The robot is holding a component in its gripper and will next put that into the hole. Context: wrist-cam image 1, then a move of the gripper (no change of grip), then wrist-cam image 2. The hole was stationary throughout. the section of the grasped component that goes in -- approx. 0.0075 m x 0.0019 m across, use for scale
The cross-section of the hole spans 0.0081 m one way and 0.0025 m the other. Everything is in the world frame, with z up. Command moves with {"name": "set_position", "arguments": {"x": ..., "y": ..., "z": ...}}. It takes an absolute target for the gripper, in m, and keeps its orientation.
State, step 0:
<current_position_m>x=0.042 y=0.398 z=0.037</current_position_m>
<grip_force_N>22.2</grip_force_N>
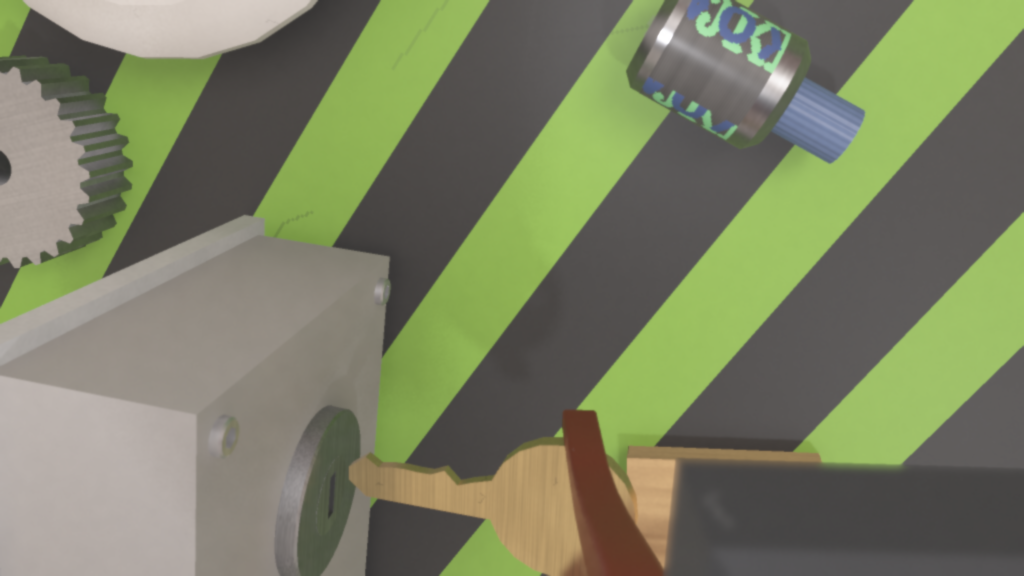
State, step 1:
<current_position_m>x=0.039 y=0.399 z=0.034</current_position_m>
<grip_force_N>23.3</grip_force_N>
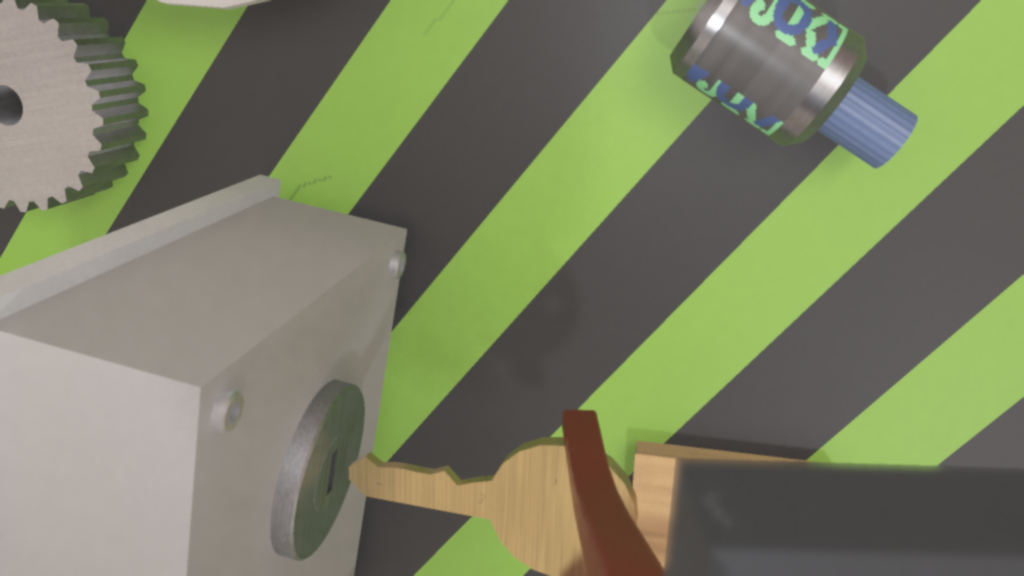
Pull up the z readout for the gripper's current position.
0.034
